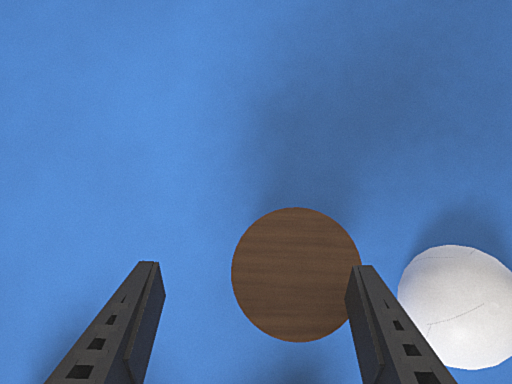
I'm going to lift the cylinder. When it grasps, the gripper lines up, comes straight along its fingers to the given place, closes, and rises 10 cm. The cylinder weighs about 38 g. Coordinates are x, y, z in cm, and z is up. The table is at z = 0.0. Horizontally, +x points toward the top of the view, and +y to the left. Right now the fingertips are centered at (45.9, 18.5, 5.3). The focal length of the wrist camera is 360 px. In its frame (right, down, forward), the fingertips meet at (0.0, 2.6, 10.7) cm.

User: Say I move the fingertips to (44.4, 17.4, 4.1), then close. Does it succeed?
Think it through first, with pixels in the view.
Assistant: Open fingertips: (205, 326) and (377, 330)
Their height above the table: 4.1 cm
Way in: clear.
The fingers overlap it by 0.5 cm from their tips.
They meet a corner or a slope.
That's too steep for friction to hold.
Answer: No.
